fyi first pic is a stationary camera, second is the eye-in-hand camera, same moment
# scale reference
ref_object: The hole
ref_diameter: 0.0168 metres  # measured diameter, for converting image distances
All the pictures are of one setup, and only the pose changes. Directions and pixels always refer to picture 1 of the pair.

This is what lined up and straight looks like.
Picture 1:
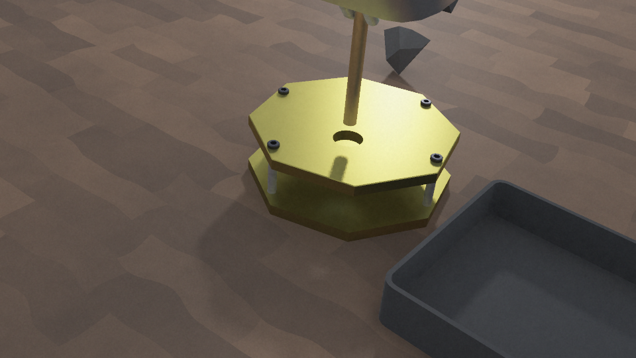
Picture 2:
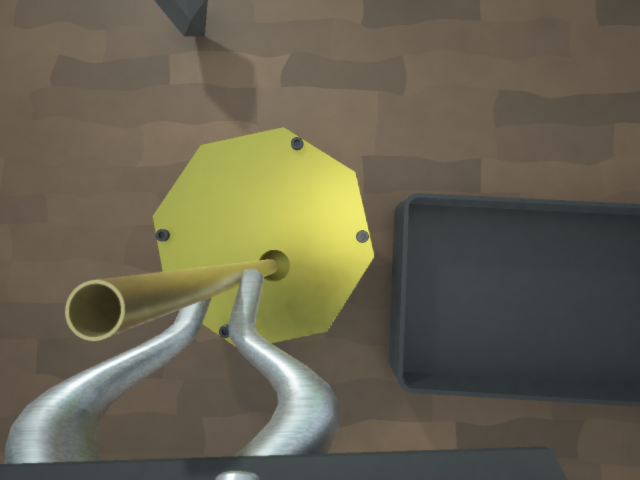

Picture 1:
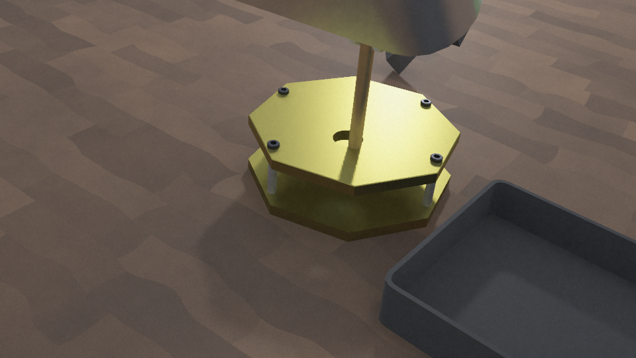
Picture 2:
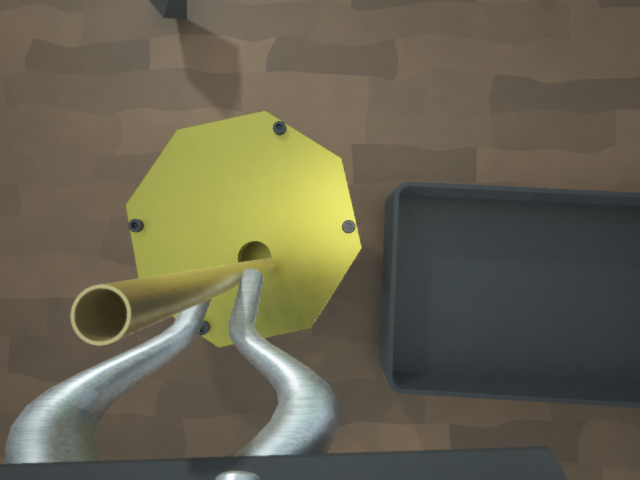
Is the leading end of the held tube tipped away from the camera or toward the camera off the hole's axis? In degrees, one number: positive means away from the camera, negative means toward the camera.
1
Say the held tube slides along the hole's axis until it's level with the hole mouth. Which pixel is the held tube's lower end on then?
[354, 145]
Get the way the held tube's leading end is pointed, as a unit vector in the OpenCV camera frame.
[-0.07, 0.80, 0.60]

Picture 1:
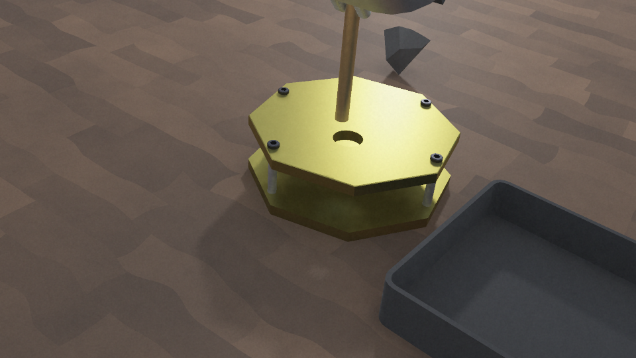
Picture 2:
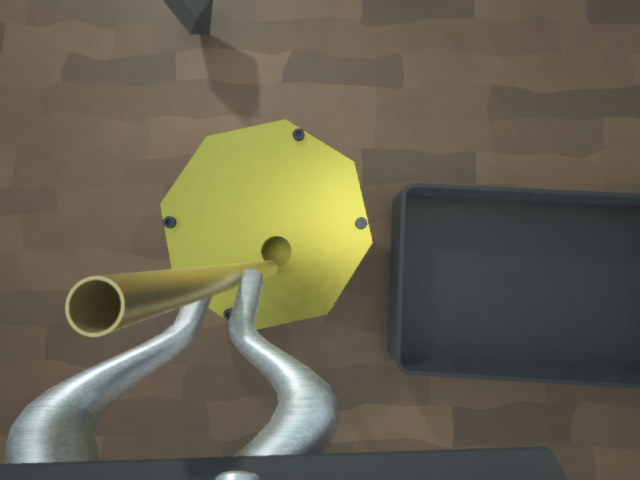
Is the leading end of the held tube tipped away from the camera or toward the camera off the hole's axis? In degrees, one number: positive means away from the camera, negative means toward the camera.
0
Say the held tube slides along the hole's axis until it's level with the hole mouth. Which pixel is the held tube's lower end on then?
[338, 144]
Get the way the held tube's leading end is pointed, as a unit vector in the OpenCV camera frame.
[-0.07, 0.81, 0.58]

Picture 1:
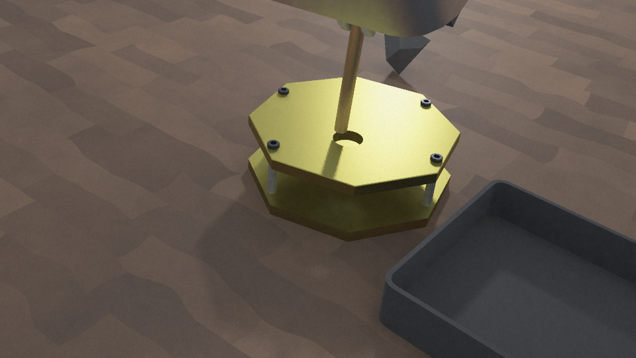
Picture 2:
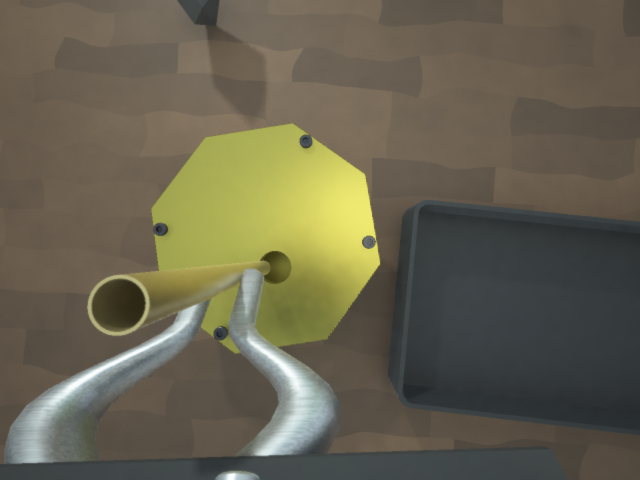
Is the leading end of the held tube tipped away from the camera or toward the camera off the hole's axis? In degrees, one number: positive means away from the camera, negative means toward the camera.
1
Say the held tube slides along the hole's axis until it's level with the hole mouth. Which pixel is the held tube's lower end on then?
[340, 135]
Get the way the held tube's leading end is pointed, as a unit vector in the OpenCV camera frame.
[-0.12, 0.79, 0.60]

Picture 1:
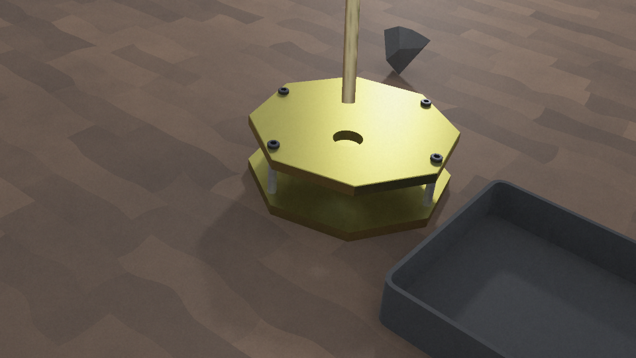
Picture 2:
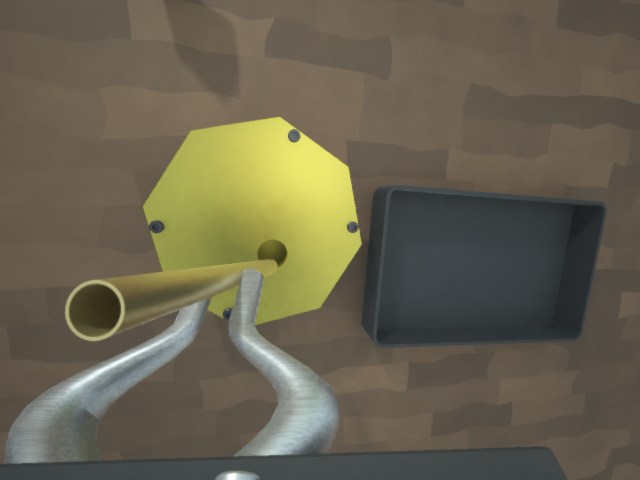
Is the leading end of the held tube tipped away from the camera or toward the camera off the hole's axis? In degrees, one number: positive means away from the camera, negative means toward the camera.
-16
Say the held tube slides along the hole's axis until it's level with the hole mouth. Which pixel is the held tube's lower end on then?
[344, 138]
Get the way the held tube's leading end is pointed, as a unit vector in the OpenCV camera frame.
[-0.03, 0.94, 0.33]
